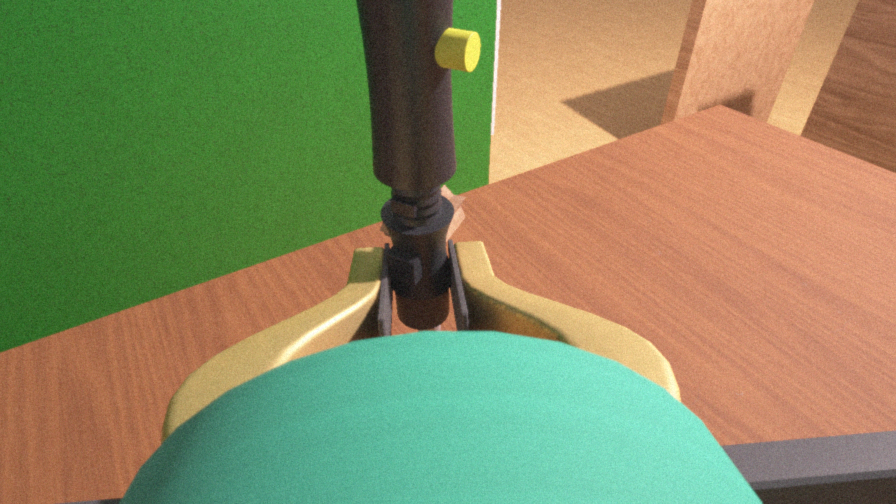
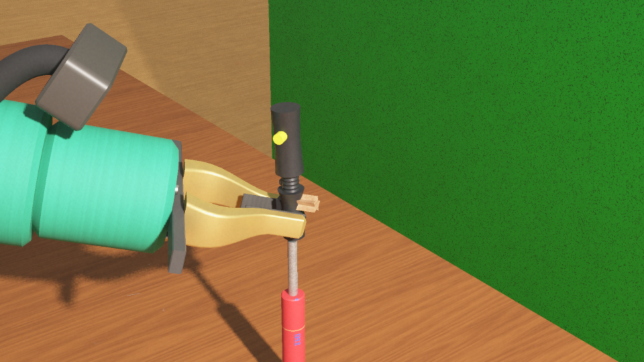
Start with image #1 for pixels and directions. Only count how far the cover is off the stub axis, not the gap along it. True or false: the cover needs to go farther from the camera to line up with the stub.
False
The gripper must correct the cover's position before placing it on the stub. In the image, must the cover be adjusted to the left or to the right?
To the right
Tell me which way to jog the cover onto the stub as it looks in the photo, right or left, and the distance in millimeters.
Right, 1 millimeter
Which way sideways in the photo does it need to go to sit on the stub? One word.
right
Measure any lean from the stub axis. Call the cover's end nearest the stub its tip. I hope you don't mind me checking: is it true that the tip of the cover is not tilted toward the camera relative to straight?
Yes
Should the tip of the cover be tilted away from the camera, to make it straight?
No
